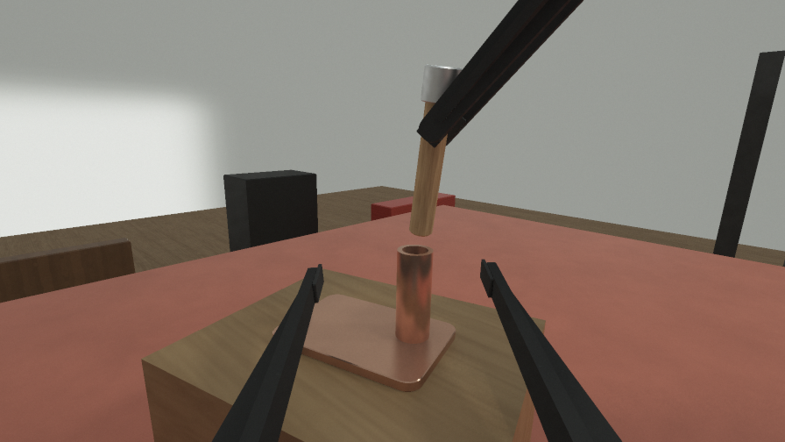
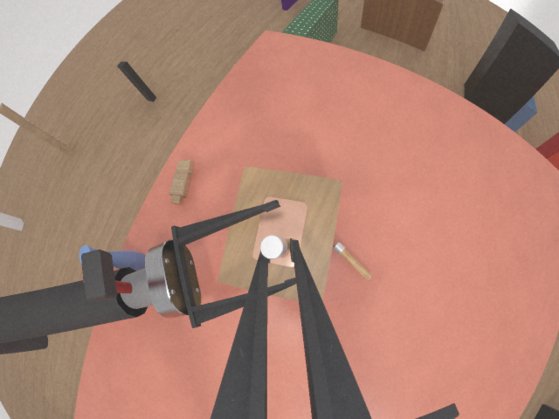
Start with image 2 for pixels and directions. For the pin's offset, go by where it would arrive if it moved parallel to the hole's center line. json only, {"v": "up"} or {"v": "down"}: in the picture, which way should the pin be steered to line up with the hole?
{"v": "down"}
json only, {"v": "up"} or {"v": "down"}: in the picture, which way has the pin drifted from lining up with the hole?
{"v": "up"}
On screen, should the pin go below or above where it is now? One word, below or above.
below
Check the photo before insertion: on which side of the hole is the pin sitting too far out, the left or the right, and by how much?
The right, 13.9 mm
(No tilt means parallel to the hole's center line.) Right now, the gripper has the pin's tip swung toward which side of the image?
Right
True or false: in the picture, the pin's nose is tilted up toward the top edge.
True
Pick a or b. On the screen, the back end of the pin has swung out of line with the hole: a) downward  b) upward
a
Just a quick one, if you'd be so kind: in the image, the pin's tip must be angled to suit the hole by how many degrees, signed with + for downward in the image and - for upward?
+7°
